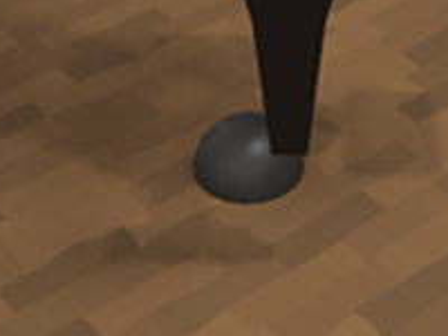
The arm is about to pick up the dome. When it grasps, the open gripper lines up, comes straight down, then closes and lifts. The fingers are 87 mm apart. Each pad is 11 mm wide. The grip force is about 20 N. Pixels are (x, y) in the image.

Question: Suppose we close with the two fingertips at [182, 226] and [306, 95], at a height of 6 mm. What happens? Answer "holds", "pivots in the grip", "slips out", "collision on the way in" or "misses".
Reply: holds
